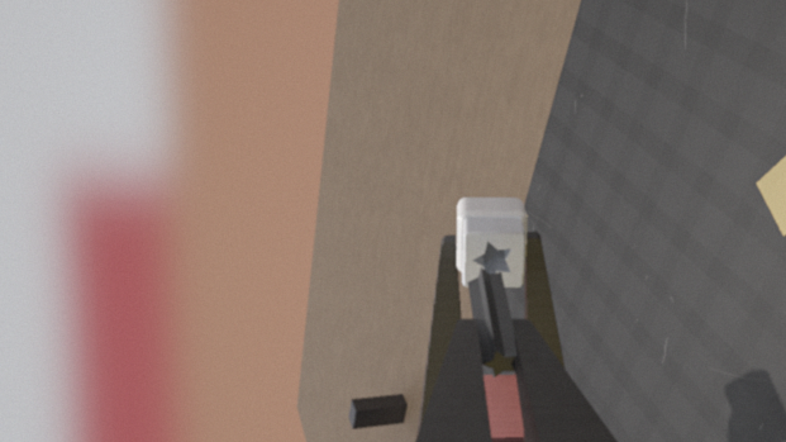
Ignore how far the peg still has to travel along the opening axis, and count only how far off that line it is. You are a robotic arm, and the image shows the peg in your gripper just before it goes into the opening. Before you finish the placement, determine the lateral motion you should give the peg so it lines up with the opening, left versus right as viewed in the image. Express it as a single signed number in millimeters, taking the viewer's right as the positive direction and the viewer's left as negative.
+2.4 mm

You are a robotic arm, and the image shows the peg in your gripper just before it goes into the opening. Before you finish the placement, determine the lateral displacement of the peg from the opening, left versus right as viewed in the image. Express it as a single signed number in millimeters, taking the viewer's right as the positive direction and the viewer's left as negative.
-2.4 mm

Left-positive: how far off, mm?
2.4 mm

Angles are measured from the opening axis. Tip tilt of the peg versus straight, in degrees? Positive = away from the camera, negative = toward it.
-12°

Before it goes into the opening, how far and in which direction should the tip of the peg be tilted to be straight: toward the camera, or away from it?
12° away from the camera

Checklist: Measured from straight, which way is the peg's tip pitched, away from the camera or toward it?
The tip is pitched 12° toward the camera.

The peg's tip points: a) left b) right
a

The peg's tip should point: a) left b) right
b
